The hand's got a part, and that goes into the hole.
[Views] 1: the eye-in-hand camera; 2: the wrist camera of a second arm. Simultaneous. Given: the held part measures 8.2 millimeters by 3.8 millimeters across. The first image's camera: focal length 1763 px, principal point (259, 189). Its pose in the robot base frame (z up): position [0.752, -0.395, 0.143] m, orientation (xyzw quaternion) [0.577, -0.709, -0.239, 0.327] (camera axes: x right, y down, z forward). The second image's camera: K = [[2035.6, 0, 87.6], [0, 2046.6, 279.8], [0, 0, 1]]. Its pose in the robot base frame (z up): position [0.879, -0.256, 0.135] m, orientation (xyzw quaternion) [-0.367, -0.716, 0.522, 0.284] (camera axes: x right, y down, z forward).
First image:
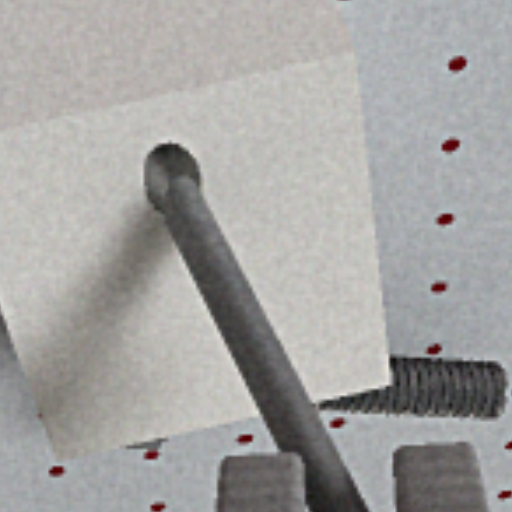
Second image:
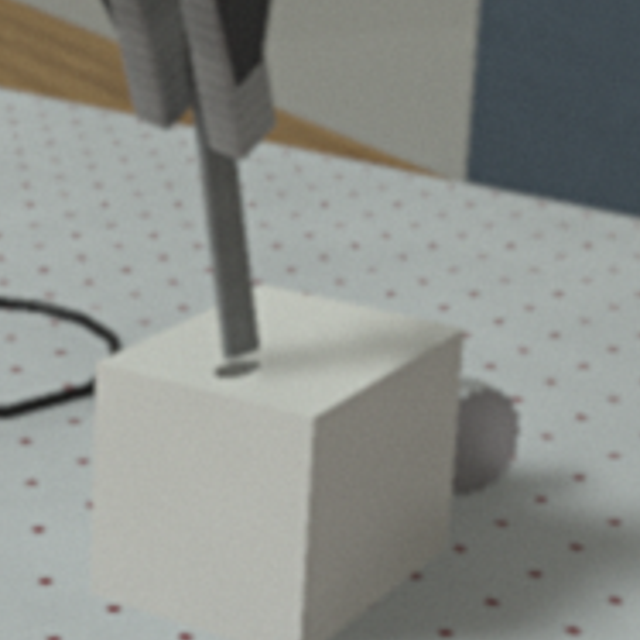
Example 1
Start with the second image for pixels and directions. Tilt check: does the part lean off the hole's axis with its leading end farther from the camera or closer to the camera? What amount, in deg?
6° closer

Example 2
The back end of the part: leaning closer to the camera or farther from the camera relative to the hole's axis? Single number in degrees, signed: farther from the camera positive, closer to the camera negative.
6

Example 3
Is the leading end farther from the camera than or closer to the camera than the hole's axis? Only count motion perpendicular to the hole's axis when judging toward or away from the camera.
Farther

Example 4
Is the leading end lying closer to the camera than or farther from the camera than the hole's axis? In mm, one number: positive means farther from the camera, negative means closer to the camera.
1.8

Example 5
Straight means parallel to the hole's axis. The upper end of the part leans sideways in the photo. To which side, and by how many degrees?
Left, 9°

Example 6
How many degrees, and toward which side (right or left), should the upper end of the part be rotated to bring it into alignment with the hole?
9° to the right

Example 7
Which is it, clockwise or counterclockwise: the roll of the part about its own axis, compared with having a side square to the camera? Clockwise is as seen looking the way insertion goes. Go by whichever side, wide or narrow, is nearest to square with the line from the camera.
Clockwise
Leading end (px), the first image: (183, 208)
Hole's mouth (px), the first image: (172, 180)
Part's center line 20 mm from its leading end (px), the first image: (268, 374)
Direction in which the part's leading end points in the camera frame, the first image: [-0.37, -0.66, 0.65]
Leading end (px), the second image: (241, 352)
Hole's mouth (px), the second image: (237, 368)
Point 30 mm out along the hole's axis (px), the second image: (246, 165)
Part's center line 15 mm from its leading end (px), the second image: (229, 250)
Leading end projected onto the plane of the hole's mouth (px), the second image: (241, 364)
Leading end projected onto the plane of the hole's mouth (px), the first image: (180, 193)

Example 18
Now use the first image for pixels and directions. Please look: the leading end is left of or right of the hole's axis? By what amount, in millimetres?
0.4 mm right
